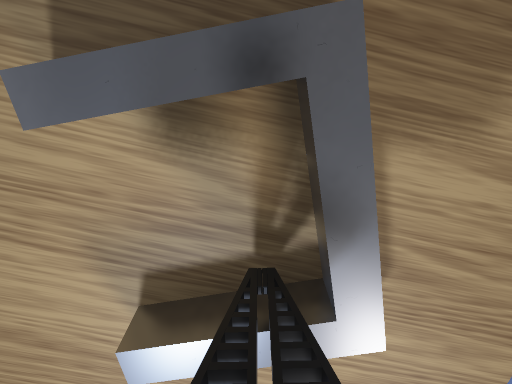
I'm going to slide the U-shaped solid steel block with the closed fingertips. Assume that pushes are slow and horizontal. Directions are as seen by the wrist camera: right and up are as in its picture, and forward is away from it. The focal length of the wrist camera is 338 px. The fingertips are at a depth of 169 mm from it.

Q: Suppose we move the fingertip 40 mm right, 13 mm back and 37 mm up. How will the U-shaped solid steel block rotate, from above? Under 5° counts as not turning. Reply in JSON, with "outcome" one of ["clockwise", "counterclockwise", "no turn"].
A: {"outcome": "counterclockwise"}

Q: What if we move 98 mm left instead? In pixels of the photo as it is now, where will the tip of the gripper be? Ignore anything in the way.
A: (66, 271)

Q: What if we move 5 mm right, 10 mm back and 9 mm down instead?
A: (273, 295)

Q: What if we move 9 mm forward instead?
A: (261, 267)

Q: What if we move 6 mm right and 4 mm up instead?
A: (273, 264)

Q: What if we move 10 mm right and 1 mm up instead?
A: (281, 269)

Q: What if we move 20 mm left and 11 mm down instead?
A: (222, 293)

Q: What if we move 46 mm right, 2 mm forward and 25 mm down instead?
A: (353, 319)
